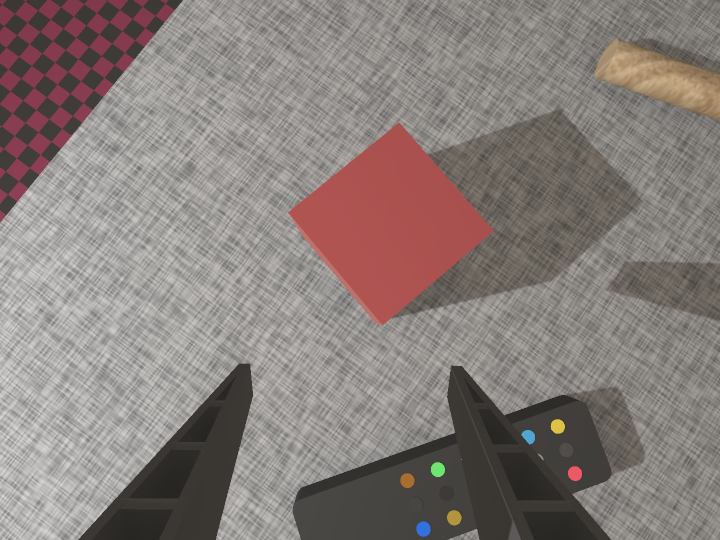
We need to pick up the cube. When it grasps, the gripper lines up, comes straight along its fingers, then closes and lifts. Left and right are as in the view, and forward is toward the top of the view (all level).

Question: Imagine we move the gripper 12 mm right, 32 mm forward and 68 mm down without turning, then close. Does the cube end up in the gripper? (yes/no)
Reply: no

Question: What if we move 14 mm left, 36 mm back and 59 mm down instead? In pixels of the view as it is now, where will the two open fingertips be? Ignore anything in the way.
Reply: (246, 444) and (387, 446)

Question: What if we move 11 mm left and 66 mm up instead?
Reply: (90, 440) and (471, 443)

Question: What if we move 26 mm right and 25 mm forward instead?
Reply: (338, 296) and (530, 298)

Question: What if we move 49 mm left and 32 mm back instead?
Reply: (83, 491) and (287, 492)

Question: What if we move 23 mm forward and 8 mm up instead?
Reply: (247, 302) and (453, 305)

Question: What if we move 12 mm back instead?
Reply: (250, 421) and (449, 423)

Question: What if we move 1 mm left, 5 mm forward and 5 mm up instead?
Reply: (245, 363) and (450, 365)
